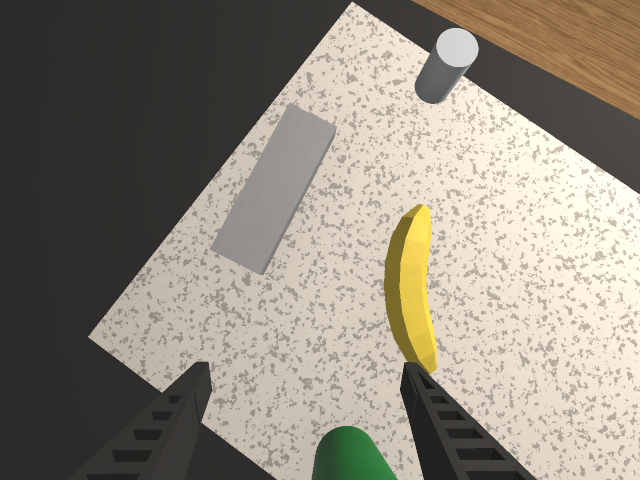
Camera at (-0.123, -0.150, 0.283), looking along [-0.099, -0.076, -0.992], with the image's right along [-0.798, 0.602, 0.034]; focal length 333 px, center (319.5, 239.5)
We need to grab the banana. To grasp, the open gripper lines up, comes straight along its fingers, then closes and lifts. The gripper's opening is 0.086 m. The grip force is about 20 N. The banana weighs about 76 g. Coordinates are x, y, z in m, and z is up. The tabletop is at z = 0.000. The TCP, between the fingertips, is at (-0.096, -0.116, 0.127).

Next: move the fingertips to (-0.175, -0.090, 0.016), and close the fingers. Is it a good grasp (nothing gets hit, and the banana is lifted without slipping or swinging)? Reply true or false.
true

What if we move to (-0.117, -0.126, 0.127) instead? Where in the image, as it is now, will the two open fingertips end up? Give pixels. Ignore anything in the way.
(234, 329) and (421, 330)

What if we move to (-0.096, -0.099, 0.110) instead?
(240, 394) and (413, 395)
